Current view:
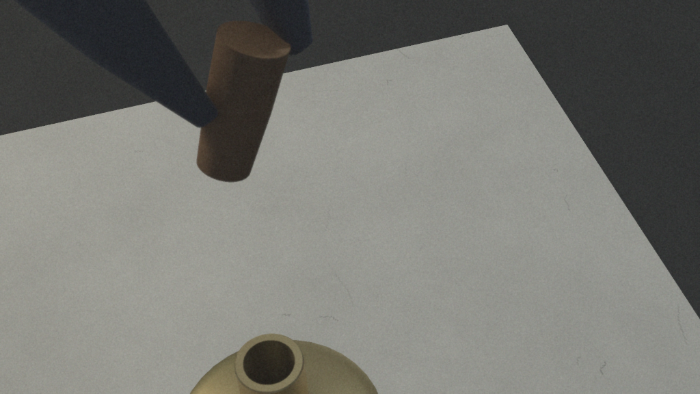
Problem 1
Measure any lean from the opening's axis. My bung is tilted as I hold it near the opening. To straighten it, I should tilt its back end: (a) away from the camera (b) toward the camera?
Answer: b
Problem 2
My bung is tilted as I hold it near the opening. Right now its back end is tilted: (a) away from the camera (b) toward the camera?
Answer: a
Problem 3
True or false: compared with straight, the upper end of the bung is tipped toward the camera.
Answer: False
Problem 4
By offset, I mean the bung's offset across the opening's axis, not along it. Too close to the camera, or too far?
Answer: Too far.
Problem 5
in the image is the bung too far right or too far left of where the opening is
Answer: too far left
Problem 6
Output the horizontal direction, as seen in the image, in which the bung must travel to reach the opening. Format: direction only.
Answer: right
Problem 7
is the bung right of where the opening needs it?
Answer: no
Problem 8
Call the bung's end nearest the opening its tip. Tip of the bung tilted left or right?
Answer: Left
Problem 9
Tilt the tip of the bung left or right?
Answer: Right
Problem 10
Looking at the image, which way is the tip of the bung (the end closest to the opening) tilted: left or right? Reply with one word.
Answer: left
